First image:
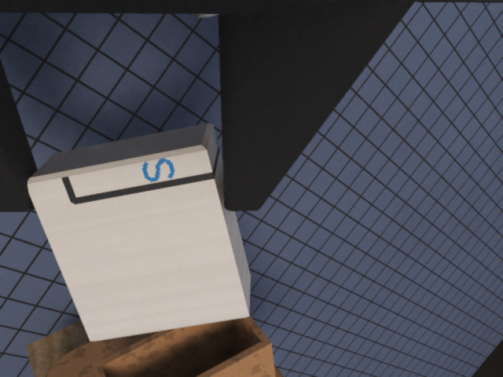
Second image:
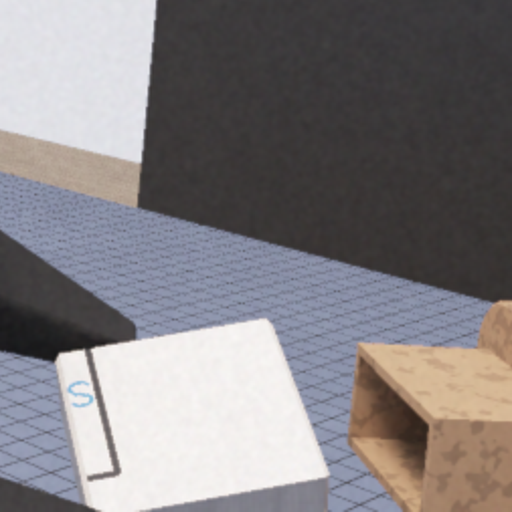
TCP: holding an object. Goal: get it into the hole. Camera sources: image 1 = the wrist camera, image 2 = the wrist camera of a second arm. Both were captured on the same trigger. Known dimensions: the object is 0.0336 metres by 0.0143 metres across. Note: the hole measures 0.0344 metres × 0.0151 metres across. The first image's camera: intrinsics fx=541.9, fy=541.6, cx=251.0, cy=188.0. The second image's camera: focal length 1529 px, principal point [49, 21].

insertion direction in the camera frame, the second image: [0.99, 0.08, 0.12]
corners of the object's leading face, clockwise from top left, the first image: [111, 304], [247, 281], [246, 317], [96, 341]
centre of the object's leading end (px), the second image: [298, 421]
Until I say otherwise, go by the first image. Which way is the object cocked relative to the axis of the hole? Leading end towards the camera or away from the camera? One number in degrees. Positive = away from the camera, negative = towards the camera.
-13
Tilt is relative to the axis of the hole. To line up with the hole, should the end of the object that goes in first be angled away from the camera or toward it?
away
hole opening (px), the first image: [181, 353]
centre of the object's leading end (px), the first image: [174, 310]
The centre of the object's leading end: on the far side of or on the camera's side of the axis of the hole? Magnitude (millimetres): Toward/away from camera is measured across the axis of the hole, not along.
0.6 mm to the camera's side
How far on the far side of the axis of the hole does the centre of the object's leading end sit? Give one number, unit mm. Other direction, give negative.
-0.6
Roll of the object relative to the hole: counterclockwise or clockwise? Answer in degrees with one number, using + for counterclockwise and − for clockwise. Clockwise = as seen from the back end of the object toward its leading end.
-29
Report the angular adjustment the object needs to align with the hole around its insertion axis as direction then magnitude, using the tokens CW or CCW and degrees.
CCW 29
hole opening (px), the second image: [387, 431]
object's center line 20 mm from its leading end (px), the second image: [180, 442]
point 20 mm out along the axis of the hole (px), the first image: [165, 294]
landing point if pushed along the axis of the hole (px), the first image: [186, 354]
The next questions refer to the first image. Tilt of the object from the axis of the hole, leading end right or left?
right
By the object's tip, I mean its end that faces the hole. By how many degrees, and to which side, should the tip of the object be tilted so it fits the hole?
2° to the left
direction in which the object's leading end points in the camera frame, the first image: [0.20, 0.89, 0.40]
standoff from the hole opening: 15.1 mm
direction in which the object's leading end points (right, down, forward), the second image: [0.98, -0.15, 0.09]
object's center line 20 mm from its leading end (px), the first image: [148, 230]
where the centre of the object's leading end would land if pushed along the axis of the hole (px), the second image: [386, 425]
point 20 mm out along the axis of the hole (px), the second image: [270, 426]
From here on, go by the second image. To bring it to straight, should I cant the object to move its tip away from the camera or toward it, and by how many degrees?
Tip away from the camera, 5°
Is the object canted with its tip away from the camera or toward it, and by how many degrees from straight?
Tip toward the camera, 5°
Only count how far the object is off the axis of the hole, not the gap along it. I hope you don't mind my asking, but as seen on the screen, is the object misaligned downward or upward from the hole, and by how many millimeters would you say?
Upward, 1.0 mm
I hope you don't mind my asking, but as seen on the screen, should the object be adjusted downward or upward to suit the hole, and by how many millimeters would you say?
Downward, 1.0 mm
